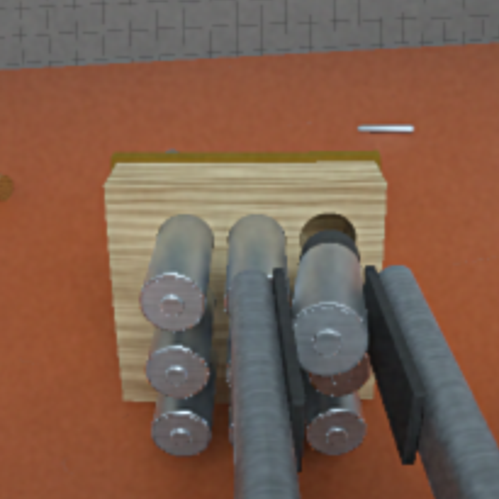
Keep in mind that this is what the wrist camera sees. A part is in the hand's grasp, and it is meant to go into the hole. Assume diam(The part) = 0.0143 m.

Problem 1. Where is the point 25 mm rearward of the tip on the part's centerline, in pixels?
[328, 293]
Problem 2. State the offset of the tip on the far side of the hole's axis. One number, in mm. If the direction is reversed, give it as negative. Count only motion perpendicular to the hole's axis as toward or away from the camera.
-0.9
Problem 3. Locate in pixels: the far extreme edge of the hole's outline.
[333, 264]
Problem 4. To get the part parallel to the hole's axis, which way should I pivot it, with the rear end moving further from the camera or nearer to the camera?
Further
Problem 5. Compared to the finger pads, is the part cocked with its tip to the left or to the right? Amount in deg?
8.8° right
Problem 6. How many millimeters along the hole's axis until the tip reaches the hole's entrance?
13.0 mm
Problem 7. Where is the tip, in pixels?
[329, 258]
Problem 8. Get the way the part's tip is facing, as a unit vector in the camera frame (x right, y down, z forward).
[0.11, -0.03, 0.99]
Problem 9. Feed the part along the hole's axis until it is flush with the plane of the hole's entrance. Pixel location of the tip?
[324, 236]
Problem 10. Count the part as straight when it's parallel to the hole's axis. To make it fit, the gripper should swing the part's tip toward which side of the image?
Left
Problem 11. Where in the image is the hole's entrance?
[327, 239]
